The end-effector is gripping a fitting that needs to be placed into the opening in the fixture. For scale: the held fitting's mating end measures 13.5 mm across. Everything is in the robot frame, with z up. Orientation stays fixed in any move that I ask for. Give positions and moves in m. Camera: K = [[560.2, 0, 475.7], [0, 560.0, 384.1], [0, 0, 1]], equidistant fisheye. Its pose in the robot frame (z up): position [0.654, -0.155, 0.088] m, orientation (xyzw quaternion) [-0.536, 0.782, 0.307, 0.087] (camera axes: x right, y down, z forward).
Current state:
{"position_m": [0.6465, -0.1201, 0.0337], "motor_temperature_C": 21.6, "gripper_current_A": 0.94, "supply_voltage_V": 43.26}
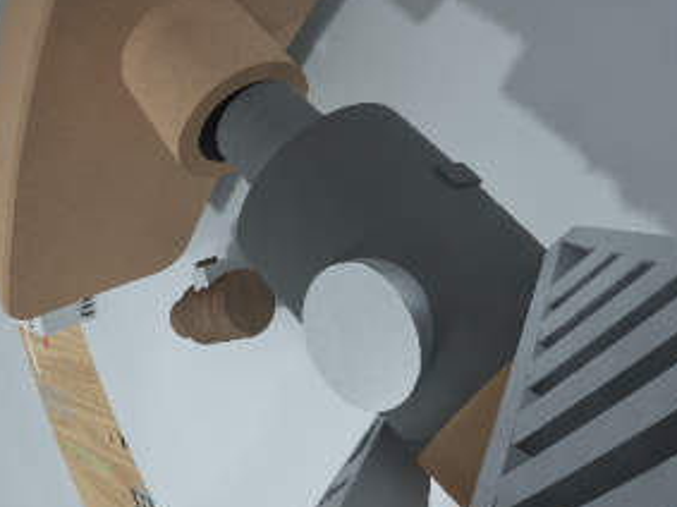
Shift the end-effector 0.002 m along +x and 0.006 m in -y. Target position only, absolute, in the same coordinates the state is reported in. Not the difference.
[0.6485, -0.1261, 0.0337]
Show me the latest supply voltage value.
43.26 V
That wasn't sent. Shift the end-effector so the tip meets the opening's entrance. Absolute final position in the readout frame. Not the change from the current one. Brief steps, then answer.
Now at [0.6465, -0.1201, 0.0337]
Move by [0.0011, 0.0024, -0.0001]
x: 0.6465 + 0.0011 = 0.6476
y: -0.1201 + 0.0024 = -0.1177
z: 0.0337 - 0.0001 = 0.0336
Answer: [0.6476, -0.1177, 0.0336]
